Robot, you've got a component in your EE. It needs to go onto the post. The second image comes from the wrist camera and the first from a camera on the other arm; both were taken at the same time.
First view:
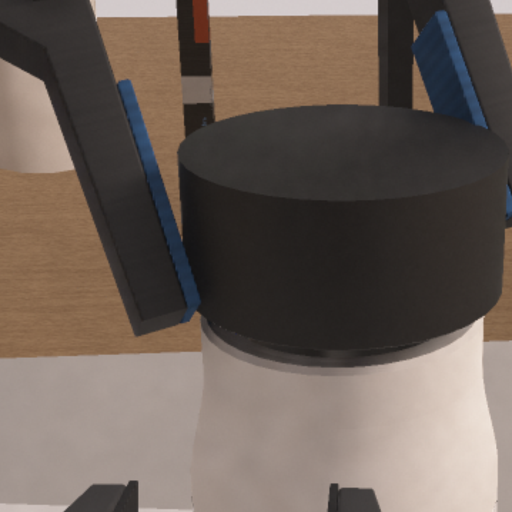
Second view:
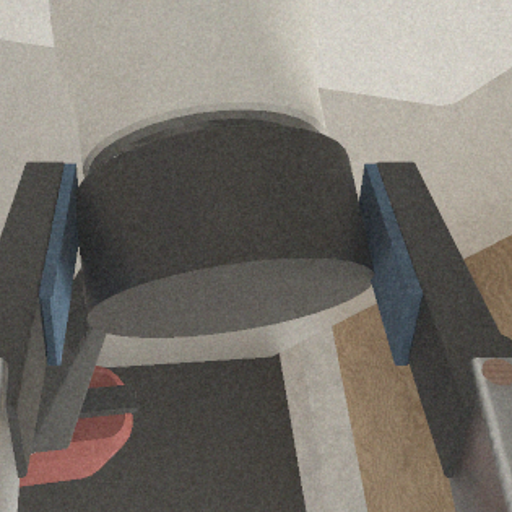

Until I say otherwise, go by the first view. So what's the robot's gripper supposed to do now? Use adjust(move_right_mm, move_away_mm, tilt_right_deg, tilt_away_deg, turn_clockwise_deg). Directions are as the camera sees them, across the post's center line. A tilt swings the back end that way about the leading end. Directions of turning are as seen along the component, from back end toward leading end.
adjust(-0.5, -0.2, 0, 0, 0)
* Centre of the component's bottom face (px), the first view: [345, 281]
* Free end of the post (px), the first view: [342, 305]
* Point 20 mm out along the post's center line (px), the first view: [341, 197]
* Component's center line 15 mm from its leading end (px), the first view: [344, 199]
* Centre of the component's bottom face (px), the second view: [211, 185]
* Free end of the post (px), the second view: [206, 165]
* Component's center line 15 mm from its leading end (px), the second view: [223, 256]
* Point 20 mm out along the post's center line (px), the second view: [220, 259]
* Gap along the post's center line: 5 mm
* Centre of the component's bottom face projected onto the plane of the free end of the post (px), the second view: [208, 164]
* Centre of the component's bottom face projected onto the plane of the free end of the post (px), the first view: [345, 305]
